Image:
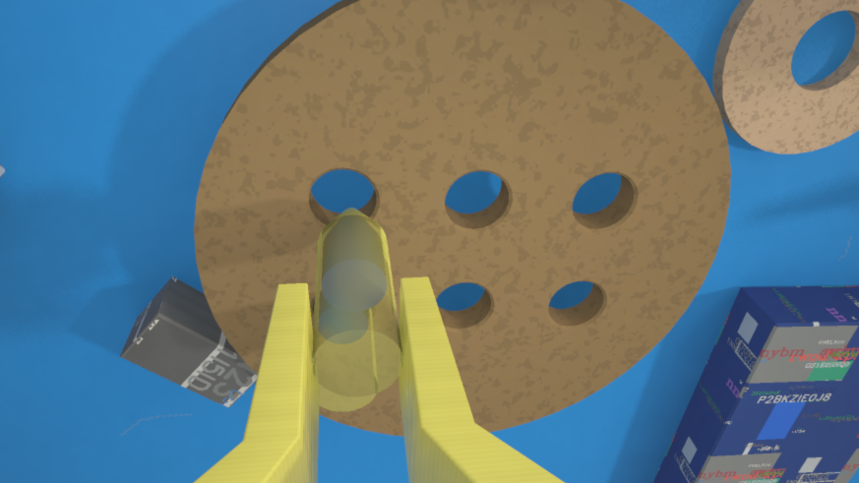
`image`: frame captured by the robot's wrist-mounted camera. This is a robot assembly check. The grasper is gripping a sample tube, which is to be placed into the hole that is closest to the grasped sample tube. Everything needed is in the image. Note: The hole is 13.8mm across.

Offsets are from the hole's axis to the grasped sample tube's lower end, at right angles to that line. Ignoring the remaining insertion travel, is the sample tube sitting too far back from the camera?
Yes.
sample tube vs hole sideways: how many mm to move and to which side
2 mm, left
